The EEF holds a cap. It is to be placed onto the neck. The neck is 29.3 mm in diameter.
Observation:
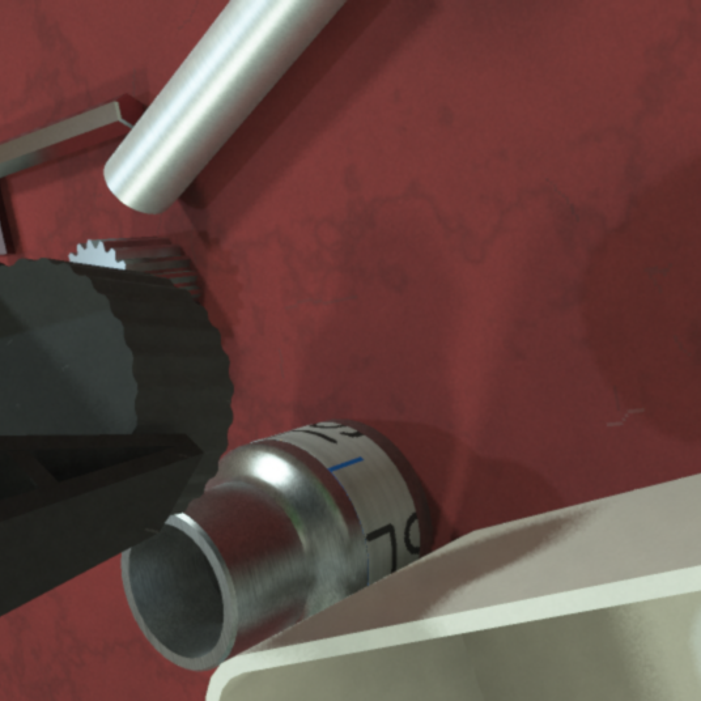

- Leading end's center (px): (133, 399)
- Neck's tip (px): (174, 591)
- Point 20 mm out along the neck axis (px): (62, 639)
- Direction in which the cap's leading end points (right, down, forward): [0.38, 0.00, 0.93]
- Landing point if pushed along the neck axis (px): (222, 380)
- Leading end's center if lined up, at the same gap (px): (91, 626)
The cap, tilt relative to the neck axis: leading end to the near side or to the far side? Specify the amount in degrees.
11 degrees to the far side
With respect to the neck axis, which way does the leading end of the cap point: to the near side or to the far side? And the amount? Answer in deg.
11 degrees to the far side
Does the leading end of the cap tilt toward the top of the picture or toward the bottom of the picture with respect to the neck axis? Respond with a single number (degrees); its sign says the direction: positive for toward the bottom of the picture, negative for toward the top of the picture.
+8
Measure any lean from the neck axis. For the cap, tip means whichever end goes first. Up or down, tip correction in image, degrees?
Up 8°
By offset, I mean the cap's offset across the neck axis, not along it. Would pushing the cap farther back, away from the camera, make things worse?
No
